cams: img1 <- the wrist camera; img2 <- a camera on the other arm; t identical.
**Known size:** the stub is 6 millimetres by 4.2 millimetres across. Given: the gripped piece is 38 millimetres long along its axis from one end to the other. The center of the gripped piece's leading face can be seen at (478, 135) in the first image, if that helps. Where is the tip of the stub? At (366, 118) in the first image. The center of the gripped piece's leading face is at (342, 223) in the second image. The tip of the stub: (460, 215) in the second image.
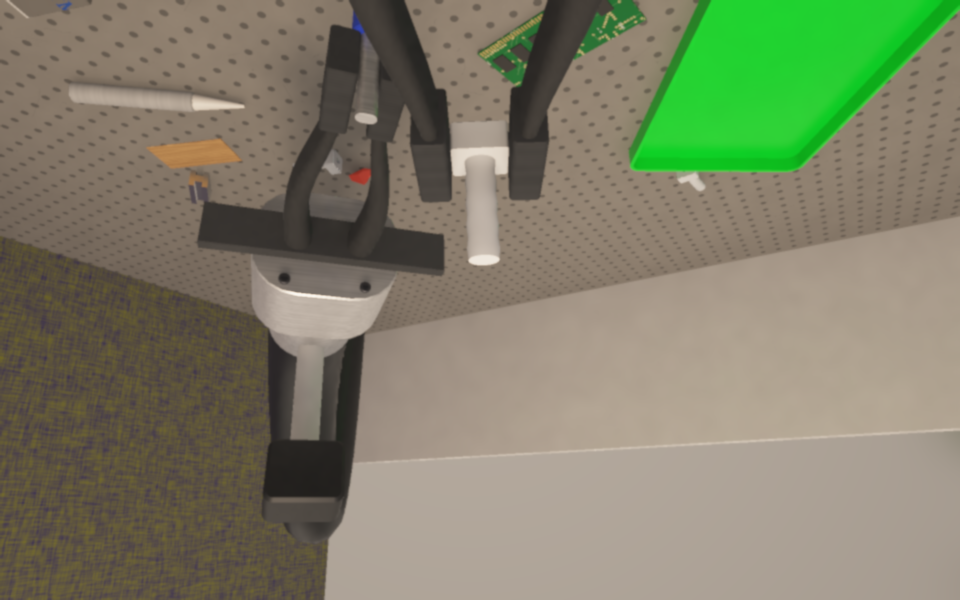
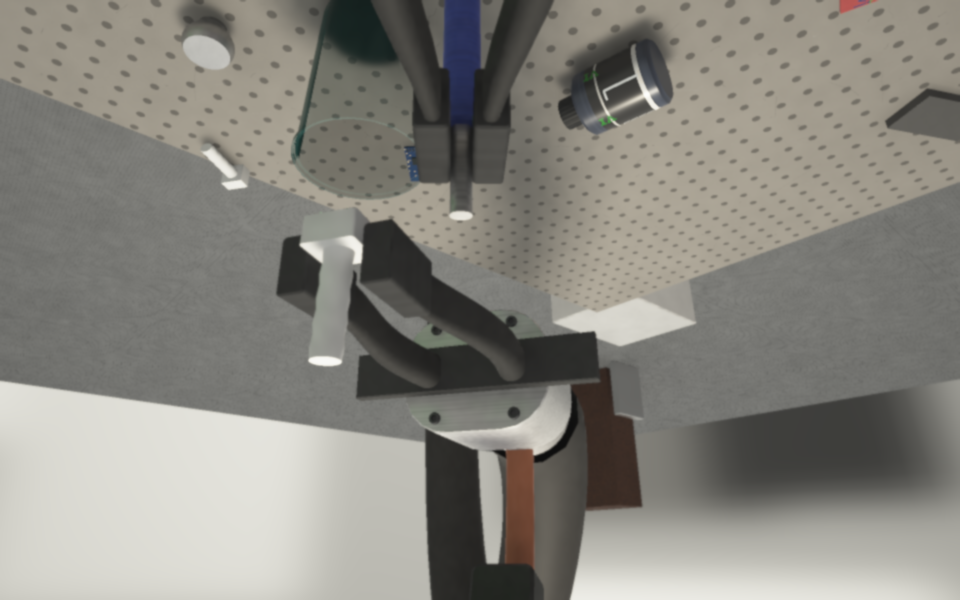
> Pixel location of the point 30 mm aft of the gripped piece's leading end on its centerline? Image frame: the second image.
(329, 330)

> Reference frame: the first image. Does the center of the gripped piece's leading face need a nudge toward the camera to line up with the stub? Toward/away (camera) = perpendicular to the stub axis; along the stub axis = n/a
Yes

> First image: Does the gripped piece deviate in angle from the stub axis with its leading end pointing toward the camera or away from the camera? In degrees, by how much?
Toward, 2°

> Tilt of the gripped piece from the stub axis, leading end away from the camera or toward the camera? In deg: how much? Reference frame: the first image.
Toward, 2°

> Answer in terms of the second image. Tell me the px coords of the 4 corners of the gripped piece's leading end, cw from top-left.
(302, 214), (356, 205), (381, 232), (330, 240)

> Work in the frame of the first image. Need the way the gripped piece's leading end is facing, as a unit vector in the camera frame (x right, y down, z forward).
[-0.03, -0.95, 0.32]

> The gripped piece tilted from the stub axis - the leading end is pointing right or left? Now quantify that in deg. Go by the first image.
Left, 1°

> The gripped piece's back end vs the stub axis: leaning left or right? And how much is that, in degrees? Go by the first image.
Right, 1°

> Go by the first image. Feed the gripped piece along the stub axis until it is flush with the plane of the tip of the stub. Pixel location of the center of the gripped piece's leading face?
(478, 132)

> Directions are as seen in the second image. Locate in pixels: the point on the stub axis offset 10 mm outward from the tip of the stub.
(460, 250)

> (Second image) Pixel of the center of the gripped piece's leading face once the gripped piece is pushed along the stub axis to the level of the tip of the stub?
(343, 220)

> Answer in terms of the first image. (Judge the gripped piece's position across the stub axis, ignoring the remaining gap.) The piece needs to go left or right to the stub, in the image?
Left

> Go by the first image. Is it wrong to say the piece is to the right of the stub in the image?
No

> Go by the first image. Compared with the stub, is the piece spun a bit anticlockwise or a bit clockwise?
anticlockwise

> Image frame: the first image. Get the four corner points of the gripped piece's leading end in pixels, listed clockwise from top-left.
(449, 121), (507, 119), (505, 148), (452, 150)

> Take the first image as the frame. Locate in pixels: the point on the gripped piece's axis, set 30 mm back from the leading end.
(482, 232)
